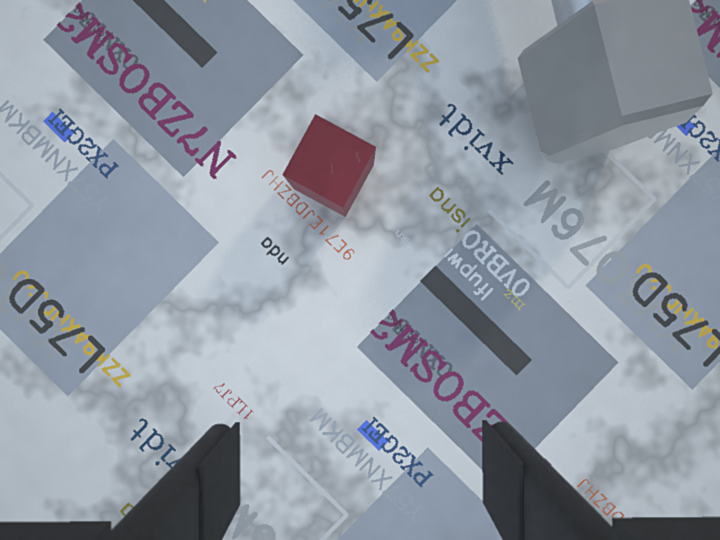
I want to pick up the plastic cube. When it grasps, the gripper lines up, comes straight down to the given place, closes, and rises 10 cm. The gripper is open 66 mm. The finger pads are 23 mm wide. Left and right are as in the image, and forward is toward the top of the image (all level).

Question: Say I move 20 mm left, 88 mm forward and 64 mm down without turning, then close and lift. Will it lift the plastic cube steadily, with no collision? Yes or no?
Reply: No

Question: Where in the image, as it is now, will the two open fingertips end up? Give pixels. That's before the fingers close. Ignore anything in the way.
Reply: (238, 189) and (390, 188)

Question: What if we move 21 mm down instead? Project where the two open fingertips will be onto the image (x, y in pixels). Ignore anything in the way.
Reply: (259, 432) and (462, 430)

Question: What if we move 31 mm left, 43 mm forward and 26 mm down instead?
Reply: (173, 298) and (368, 297)

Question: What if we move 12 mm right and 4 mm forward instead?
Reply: (286, 448) and (527, 446)

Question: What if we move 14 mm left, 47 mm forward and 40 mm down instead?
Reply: (233, 287) and (410, 286)

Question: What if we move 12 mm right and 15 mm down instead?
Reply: (294, 440) and (507, 438)

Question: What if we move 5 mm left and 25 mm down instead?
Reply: (247, 427) and (444, 425)

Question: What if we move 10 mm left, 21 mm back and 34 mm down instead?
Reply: (241, 477) and (426, 476)
